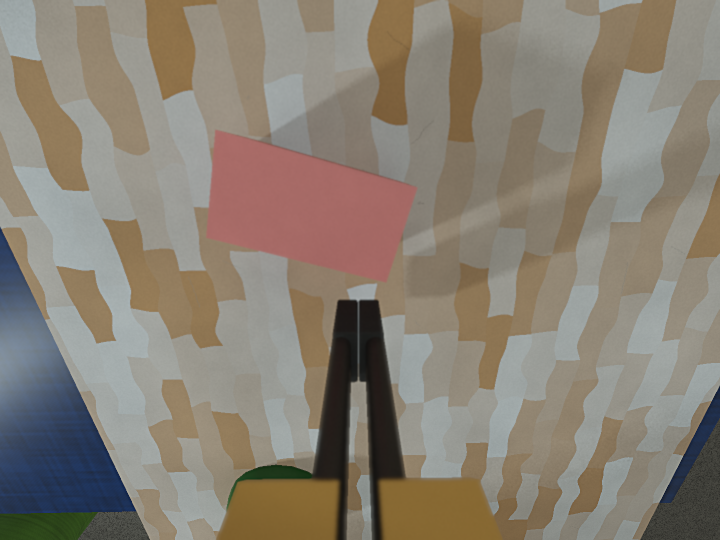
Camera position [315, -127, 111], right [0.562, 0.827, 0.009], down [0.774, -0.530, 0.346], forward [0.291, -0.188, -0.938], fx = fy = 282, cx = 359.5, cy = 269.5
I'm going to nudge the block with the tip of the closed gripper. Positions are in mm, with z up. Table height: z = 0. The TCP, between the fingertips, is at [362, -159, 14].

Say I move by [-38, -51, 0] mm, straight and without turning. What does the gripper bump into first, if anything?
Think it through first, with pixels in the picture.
Path of the gripper's tip: [358, 321] to [194, 315]
Height above the table: 14 mm to 14 mm
Nothing is in the way.
Answer: Nothing
